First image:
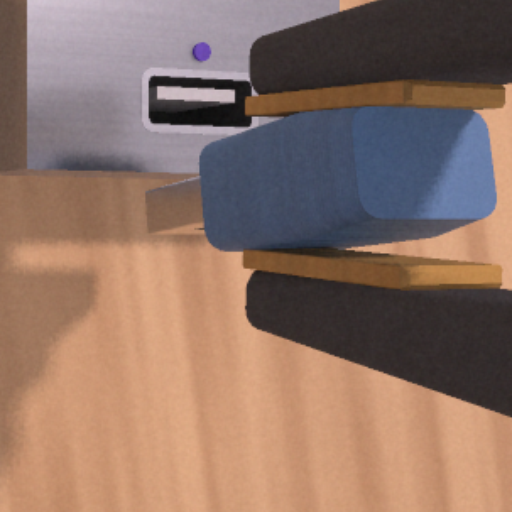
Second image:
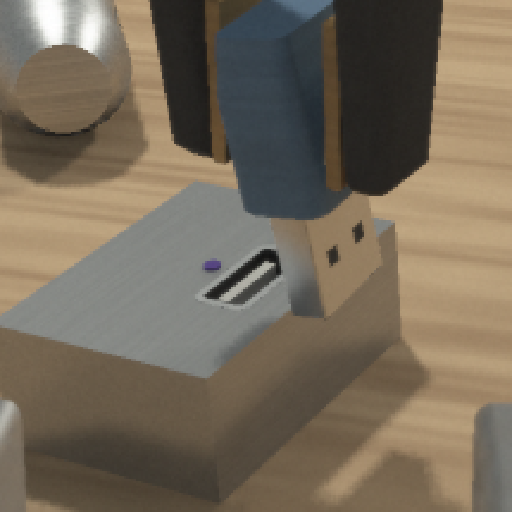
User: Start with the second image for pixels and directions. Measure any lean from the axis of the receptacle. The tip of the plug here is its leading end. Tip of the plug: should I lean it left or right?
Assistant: Left.

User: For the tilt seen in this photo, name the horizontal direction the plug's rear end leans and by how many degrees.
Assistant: Left, 7.5°

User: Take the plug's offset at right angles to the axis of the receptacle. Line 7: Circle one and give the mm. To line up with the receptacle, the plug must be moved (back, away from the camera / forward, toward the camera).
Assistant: Back, away from the camera, 8.0 mm

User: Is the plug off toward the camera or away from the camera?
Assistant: toward the camera

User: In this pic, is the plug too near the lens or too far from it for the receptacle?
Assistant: Too near

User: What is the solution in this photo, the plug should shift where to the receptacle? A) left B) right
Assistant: A
